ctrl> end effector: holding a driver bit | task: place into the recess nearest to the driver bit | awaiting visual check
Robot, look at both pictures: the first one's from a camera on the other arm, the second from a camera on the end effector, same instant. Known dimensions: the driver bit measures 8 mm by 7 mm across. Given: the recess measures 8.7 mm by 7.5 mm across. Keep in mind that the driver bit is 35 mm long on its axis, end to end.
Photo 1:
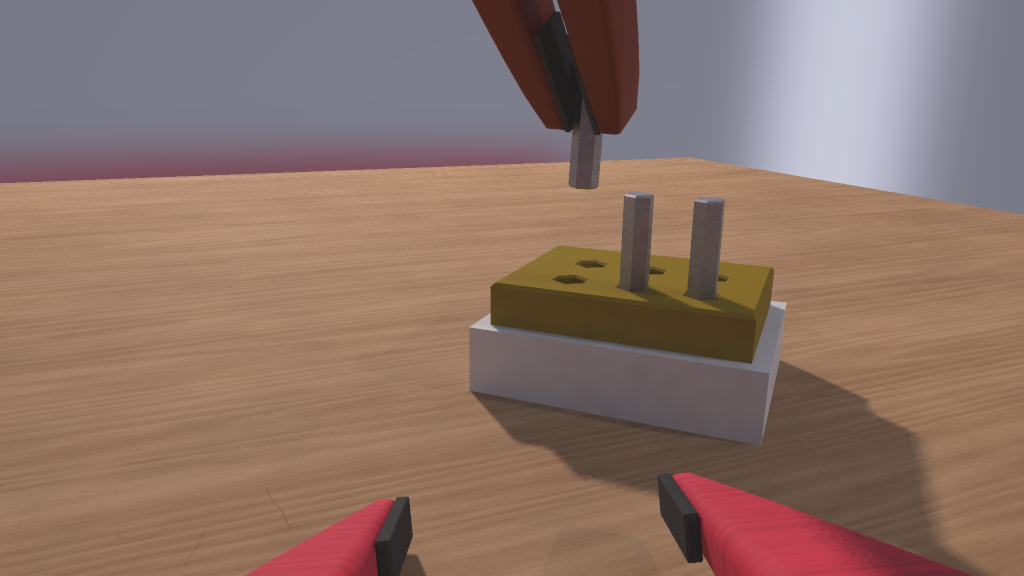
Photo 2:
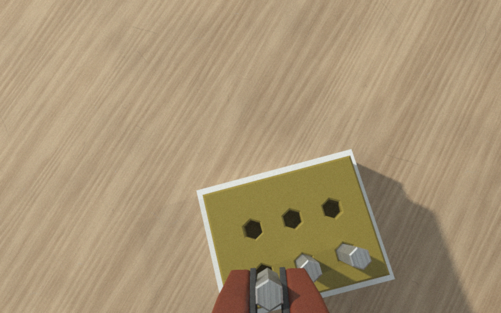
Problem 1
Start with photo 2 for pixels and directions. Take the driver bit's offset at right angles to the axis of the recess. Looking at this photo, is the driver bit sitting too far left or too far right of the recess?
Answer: It's sitting too far right.
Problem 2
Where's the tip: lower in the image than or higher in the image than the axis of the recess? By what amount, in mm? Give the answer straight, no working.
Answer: Higher, 2 mm
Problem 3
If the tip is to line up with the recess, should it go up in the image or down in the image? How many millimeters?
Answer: Down, 2 mm
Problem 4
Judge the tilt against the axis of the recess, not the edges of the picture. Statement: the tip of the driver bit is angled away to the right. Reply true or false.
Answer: false
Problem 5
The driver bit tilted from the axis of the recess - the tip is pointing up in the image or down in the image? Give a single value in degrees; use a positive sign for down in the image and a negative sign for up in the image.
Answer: 1
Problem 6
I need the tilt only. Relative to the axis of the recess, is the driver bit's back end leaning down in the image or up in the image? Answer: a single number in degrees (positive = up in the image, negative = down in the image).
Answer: 1
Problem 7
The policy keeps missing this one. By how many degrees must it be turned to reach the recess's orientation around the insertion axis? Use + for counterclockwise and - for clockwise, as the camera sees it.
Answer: 13°
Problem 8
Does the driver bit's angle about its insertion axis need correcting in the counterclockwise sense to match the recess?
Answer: Yes.
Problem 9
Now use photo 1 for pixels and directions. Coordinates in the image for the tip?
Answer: (583, 187)
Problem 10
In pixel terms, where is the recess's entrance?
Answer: (570, 279)
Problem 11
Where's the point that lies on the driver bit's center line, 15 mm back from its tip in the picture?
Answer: (587, 130)
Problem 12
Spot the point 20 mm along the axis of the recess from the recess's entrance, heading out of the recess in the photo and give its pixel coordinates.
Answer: (572, 208)
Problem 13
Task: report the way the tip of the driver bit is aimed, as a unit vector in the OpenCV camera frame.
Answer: [-0.05, 0.96, 0.27]
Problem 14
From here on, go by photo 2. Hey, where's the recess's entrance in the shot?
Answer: (264, 274)
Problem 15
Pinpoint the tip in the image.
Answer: (267, 279)
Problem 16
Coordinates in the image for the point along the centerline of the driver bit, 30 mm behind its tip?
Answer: (268, 292)
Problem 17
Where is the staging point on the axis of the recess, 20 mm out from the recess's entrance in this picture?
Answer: (262, 281)
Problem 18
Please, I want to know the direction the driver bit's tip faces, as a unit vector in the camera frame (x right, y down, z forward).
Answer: [0.04, 0.23, 0.97]
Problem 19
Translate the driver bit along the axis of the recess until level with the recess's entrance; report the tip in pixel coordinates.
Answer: (269, 270)
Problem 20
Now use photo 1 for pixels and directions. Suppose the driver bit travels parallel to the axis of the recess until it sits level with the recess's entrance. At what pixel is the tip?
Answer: (579, 279)
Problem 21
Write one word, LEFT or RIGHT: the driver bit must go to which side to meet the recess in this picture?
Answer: LEFT
